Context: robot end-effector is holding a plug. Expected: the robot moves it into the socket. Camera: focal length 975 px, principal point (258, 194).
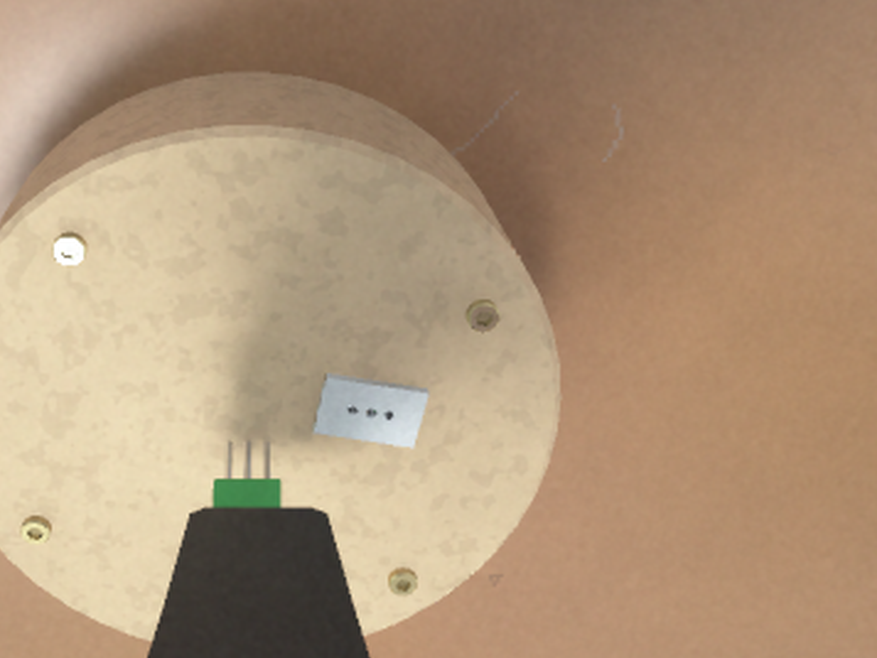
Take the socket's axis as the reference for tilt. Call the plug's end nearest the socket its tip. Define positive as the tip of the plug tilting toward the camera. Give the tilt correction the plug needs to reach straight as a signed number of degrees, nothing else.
-11.5
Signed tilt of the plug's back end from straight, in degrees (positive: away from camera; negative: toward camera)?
+11.5°
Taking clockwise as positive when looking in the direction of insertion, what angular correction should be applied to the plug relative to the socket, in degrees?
10.3°
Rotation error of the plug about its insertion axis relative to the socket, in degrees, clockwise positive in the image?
-10.3
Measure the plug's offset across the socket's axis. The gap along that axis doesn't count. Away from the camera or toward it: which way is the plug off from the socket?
away
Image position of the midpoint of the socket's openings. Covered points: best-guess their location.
(370, 413)
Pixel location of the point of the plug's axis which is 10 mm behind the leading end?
(247, 503)
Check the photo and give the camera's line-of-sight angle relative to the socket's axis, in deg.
35.0
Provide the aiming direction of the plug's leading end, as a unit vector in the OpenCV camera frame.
[0.00, -0.55, 0.84]
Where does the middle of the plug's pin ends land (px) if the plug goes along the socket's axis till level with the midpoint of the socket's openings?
(247, 438)
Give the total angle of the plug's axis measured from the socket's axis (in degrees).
11.5
